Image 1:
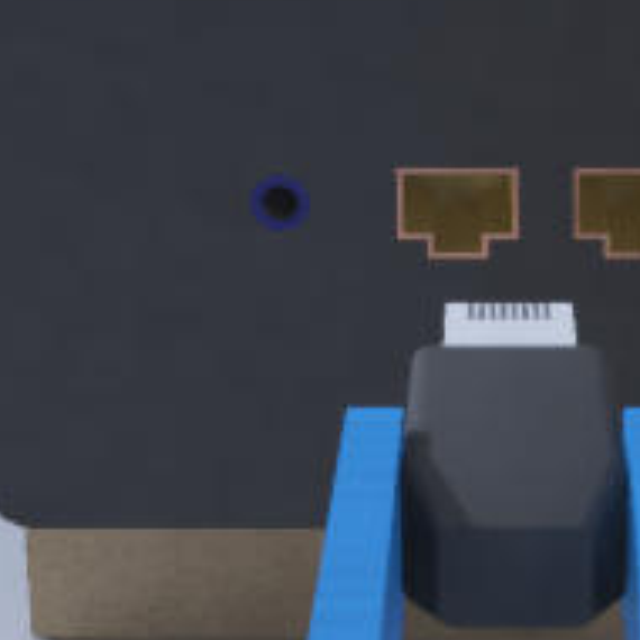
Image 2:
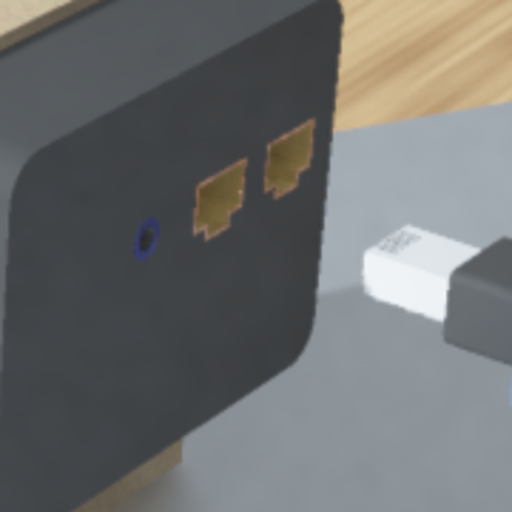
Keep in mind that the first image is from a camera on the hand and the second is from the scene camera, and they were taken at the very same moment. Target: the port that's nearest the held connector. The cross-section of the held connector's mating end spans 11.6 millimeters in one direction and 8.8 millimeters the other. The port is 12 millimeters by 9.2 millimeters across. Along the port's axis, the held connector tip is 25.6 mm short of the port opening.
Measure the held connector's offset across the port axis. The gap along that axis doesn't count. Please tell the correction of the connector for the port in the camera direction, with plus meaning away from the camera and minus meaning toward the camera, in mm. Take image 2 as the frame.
-6.2 mm
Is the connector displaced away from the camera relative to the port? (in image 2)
Yes
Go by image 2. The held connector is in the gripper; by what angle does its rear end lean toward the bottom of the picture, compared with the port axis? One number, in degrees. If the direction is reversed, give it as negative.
0
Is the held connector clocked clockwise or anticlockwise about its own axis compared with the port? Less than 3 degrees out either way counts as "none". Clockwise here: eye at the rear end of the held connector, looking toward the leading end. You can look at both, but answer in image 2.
none
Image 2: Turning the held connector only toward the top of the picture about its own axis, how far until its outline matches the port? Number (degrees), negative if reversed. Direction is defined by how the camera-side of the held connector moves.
0
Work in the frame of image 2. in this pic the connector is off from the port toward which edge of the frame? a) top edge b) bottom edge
b
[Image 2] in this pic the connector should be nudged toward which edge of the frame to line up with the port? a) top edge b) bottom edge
a
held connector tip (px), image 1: (508, 335)
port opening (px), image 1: (457, 203)
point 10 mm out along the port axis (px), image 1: (456, 237)
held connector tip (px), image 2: (383, 258)
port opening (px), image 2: (219, 196)
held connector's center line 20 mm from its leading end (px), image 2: (503, 298)
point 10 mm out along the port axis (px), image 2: (276, 215)
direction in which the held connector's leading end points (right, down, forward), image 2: [-0.80, -0.30, 0.52]
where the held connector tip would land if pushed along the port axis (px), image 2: (236, 207)
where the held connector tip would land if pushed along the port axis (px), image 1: (504, 235)
